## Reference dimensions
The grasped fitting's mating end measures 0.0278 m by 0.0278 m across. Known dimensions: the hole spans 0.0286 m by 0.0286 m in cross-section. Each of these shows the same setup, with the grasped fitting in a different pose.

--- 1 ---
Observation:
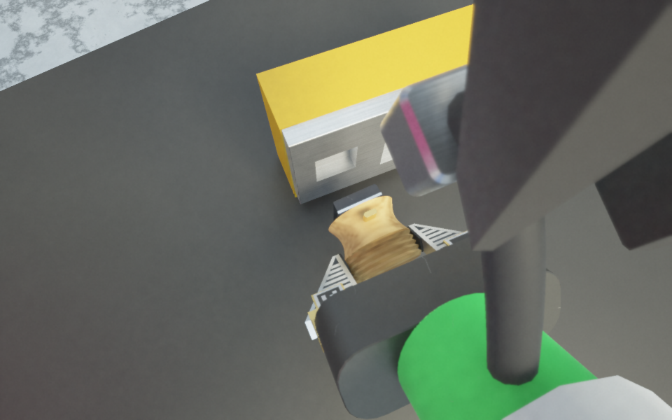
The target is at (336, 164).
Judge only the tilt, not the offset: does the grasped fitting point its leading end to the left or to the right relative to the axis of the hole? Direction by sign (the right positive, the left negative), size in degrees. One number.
-2.9
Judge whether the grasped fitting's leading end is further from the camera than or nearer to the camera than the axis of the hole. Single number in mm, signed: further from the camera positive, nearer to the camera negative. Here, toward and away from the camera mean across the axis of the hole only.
-7
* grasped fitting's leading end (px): (353, 201)
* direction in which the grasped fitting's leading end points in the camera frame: [-0.43, -0.84, 0.32]

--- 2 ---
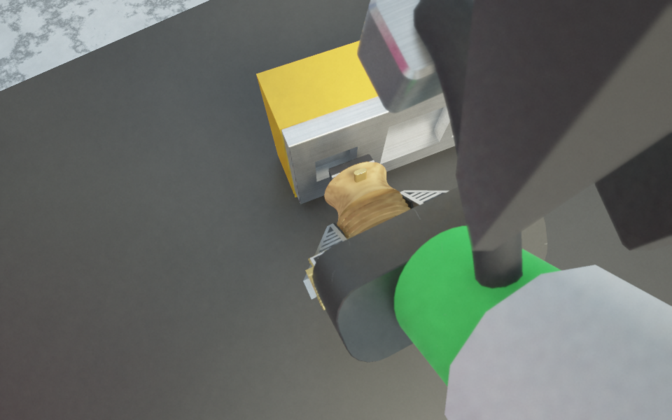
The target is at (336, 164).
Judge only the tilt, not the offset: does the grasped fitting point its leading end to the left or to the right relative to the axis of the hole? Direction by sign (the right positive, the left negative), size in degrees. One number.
-2.9
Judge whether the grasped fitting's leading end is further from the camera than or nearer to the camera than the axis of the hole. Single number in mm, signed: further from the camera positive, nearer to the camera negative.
1
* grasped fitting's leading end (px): (349, 174)
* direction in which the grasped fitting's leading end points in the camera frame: [-0.38, -0.76, 0.52]

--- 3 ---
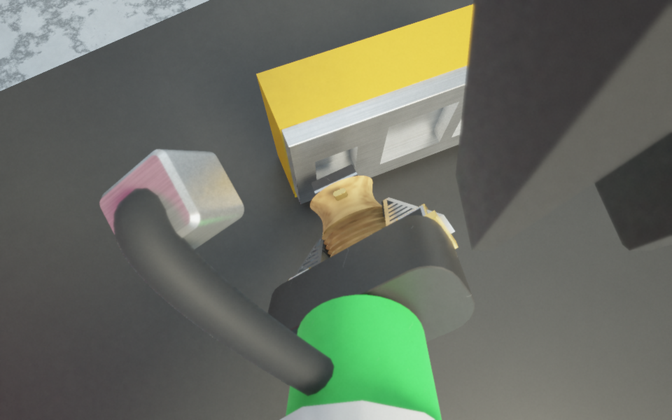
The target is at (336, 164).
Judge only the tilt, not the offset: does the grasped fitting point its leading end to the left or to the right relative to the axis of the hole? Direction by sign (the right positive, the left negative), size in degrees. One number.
0.5
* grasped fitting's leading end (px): (335, 181)
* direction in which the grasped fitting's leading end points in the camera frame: [-0.37, -0.86, 0.36]

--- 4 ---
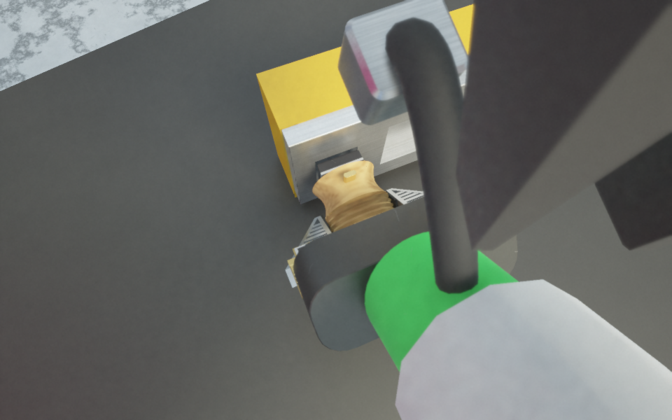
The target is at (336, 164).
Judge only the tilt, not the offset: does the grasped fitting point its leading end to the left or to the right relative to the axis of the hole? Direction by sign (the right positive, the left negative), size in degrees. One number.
0.0
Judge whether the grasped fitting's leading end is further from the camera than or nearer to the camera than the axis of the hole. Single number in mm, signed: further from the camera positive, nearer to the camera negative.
0
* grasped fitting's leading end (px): (337, 166)
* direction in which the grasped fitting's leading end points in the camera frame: [-0.38, -0.86, 0.32]

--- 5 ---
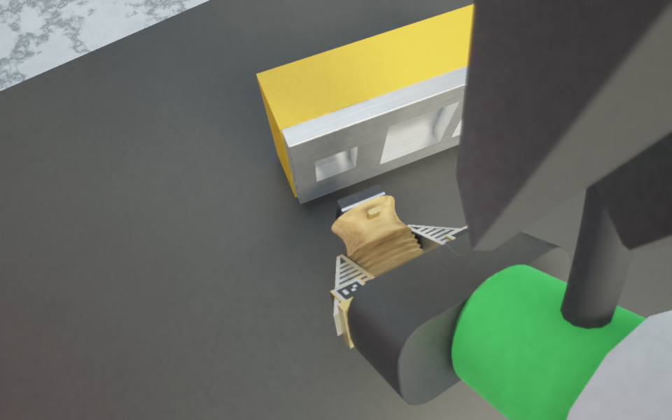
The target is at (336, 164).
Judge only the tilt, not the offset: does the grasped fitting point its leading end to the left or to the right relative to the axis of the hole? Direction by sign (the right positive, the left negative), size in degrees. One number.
-2.7
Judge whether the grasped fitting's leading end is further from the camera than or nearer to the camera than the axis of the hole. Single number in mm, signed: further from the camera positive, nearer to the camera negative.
-3
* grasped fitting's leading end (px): (355, 201)
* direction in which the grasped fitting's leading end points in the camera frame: [-0.42, -0.84, 0.35]

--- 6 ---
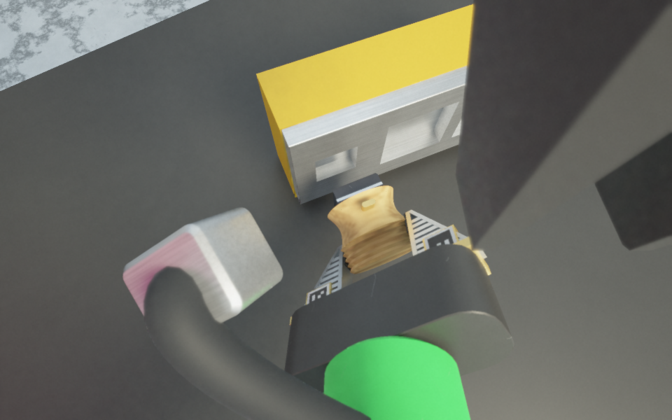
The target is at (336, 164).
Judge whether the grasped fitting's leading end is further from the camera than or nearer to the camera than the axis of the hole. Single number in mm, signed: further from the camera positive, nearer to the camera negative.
-10
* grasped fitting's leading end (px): (353, 189)
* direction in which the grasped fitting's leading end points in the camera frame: [-0.38, -0.88, 0.28]

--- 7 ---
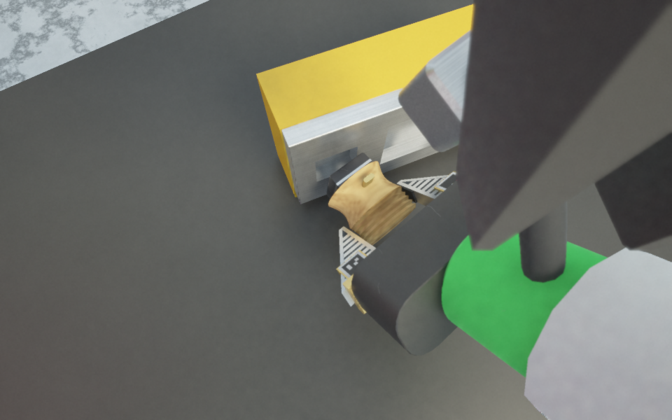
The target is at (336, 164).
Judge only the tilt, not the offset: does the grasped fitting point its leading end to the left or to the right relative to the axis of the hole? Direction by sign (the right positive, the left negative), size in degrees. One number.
-16.4
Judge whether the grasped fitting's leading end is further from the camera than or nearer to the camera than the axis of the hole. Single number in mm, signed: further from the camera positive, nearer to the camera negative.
1
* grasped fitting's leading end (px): (343, 173)
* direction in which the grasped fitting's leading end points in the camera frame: [-0.64, -0.74, 0.20]

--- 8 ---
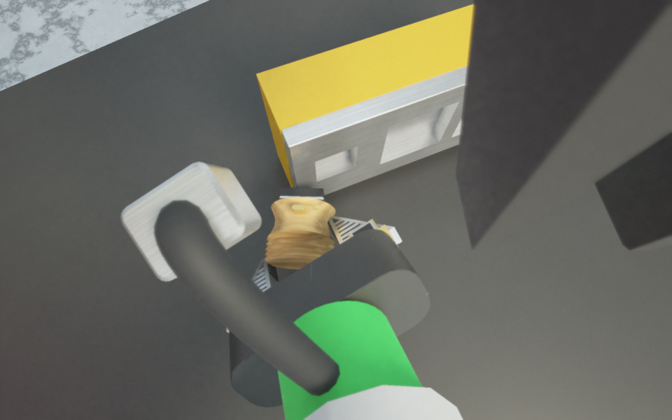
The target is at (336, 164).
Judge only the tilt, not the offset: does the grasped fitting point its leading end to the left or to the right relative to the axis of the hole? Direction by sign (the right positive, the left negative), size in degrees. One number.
24.5
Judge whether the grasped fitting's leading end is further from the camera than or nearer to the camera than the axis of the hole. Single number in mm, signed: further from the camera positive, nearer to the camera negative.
12
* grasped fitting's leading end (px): (304, 196)
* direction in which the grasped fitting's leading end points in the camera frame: [0.04, -0.92, 0.39]
